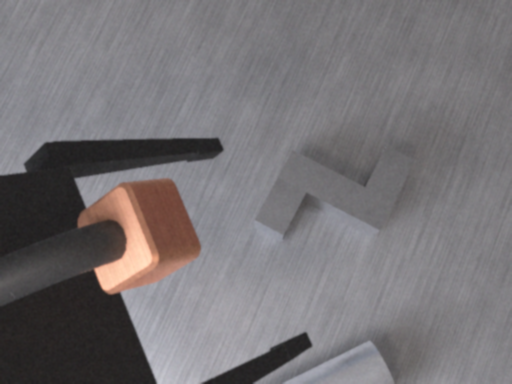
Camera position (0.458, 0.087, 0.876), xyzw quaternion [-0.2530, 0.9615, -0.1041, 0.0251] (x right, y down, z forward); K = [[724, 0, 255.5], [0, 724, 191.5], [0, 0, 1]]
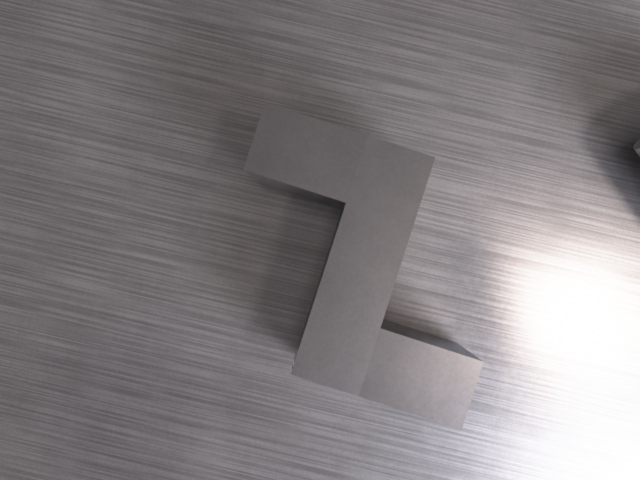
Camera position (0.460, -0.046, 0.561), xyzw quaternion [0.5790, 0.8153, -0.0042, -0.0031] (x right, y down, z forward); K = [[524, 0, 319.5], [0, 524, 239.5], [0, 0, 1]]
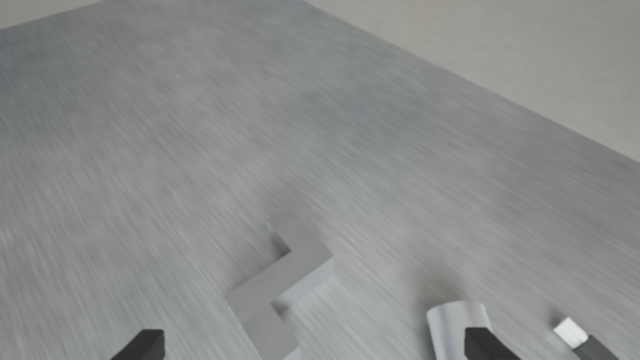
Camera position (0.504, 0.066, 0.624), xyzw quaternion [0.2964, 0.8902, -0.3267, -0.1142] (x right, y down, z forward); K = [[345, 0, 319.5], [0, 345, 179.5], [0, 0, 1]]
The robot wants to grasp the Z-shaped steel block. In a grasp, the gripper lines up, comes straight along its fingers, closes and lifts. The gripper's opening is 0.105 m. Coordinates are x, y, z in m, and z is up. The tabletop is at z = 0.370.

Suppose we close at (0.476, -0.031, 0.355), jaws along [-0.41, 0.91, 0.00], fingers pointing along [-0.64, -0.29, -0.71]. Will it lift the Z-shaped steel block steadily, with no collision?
No.
